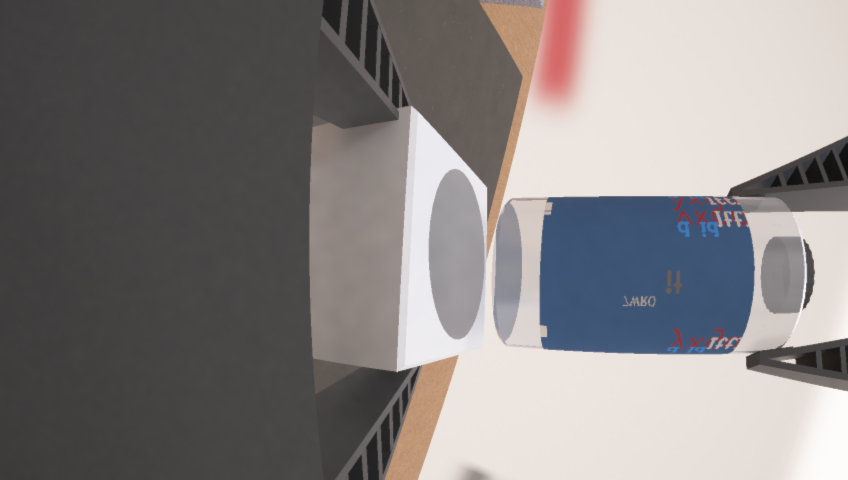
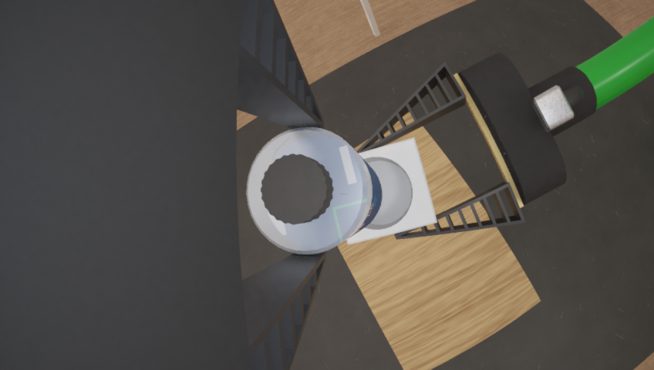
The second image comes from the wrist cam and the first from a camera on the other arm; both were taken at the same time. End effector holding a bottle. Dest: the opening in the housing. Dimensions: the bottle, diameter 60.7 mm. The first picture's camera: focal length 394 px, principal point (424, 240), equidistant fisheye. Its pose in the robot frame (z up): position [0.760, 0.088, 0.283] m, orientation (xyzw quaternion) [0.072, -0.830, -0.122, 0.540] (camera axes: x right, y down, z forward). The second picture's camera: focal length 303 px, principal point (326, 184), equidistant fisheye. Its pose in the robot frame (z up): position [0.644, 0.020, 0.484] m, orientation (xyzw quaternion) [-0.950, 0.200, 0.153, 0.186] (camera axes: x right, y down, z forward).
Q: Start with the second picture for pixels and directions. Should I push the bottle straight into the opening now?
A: No. Swing the bottle's back end 2° toward the bottom of the picture, pivoting on its leading end. Move the bottle 23 mm right and 1 mm toward the top of the picture. Then guide it straight in.
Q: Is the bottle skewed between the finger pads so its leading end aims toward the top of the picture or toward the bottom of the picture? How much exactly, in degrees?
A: down, 4°
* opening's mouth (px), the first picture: (462, 254)
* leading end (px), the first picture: (509, 272)
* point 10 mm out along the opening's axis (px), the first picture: (488, 253)
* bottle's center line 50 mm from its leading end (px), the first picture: (631, 274)
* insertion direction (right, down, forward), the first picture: [-0.91, 0.03, 0.41]
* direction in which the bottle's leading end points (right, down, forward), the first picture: [-0.91, 0.00, 0.42]
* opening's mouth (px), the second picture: (376, 193)
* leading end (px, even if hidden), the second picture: (346, 195)
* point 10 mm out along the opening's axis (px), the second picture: (375, 193)
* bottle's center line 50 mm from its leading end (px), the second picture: (332, 193)
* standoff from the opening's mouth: 13 mm
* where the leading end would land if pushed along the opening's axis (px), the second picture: (349, 194)
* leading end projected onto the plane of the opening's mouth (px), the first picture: (479, 272)
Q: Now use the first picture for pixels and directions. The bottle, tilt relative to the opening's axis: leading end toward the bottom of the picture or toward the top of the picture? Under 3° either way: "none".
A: none
